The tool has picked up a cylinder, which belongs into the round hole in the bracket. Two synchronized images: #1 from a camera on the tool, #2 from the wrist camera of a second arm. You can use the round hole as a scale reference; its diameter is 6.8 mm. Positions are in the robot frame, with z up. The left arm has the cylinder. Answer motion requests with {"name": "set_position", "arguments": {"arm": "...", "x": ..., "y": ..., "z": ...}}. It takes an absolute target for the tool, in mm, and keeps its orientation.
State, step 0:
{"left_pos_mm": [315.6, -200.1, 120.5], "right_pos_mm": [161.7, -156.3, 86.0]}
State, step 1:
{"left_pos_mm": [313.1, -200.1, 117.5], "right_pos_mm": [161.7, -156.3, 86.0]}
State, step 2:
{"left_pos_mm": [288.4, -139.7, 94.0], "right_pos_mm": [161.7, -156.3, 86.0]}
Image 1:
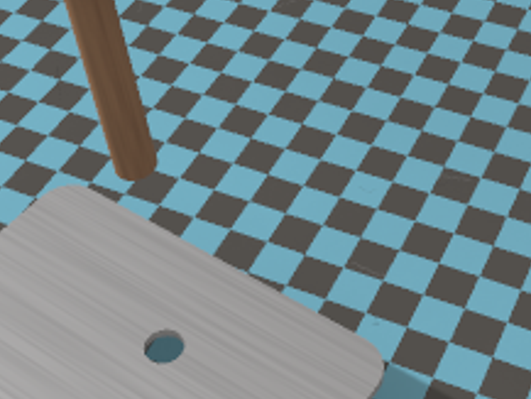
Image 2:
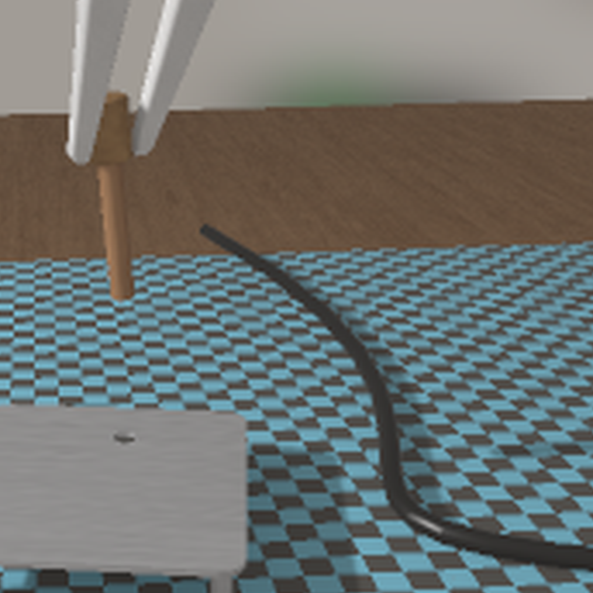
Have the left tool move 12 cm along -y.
{"name": "set_position", "arguments": {"arm": "left", "x": 288.4, "y": -259.7, "z": 94.0}}
